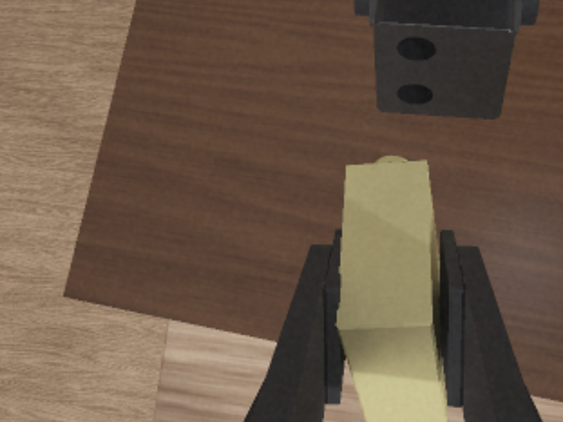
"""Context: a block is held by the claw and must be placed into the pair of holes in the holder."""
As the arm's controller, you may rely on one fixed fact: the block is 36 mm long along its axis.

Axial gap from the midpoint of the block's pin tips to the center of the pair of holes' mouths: 28 mm

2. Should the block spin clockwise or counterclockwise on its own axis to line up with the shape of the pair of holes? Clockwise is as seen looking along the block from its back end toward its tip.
Clockwise

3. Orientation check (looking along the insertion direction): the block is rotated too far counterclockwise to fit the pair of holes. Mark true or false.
True
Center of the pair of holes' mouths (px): x=415, y=72

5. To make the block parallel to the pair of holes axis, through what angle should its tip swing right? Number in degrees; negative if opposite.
4
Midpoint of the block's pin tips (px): x=397, y=193

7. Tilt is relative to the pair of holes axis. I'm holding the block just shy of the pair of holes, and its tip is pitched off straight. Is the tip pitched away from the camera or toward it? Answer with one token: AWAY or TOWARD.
AWAY
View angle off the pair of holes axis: 54 deg

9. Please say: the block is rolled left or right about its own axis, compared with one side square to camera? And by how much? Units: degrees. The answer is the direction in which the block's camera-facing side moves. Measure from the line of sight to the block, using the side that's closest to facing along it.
6 deg left
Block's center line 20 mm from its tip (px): x=396, y=290
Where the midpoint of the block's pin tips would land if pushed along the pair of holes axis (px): x=407, y=70
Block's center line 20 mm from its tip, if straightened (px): x=387, y=299
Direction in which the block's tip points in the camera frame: [0.03, -0.68, 0.74]

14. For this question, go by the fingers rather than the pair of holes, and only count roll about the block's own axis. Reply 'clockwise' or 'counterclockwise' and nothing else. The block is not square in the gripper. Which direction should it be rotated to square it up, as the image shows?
clockwise

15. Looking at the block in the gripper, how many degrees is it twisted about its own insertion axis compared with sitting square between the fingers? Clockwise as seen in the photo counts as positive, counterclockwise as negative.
-6°

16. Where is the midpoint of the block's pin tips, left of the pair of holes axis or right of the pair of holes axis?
Left

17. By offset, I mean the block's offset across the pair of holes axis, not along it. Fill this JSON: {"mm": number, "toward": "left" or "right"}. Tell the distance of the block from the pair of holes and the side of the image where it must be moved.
{"mm": 2, "toward": "right"}
